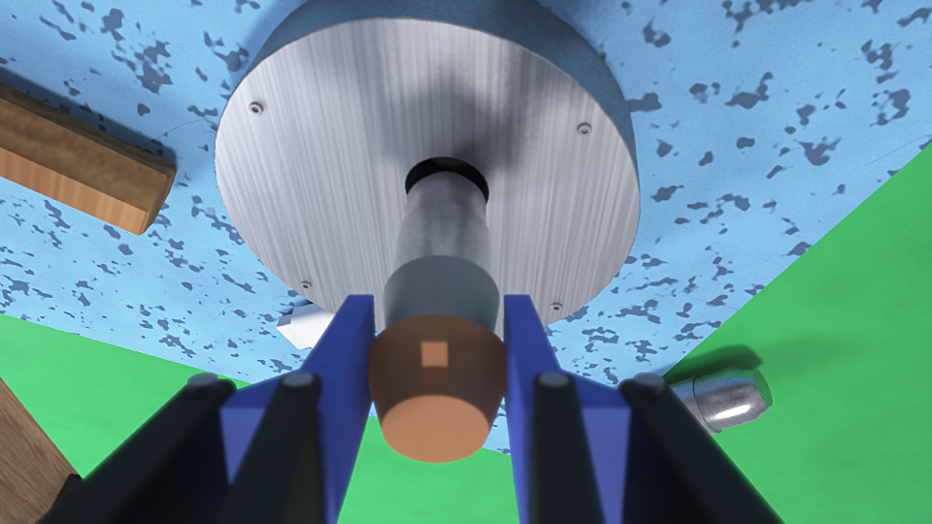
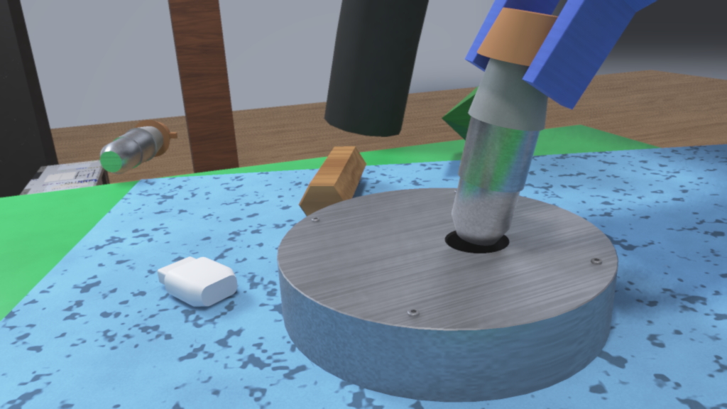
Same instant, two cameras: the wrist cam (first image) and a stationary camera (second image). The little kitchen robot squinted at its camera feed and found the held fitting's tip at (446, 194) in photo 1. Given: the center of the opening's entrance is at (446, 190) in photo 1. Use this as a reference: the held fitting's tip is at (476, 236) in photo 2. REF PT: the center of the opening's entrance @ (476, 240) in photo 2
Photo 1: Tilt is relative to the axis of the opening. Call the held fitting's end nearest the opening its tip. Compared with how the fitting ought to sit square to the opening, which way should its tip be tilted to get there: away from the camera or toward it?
Toward it
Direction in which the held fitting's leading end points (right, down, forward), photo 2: [-0.15, 0.91, 0.37]
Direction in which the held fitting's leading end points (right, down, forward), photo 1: [0.00, -0.61, 0.79]
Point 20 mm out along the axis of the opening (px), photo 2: (478, 195)
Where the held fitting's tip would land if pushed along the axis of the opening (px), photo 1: (446, 191)
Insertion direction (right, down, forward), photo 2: [0.04, 0.94, 0.34]
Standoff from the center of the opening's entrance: 2 mm
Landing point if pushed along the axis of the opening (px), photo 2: (476, 240)
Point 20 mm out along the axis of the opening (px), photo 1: (437, 234)
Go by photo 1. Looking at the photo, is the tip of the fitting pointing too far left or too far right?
It's pointing too far left.
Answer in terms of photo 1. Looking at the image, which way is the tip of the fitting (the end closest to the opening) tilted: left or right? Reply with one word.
left
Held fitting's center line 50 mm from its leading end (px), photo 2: (505, 122)
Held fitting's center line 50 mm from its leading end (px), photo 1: (441, 298)
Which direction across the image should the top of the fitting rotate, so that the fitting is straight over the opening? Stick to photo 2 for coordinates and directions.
Left
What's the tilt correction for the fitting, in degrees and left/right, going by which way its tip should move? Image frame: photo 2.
11° right
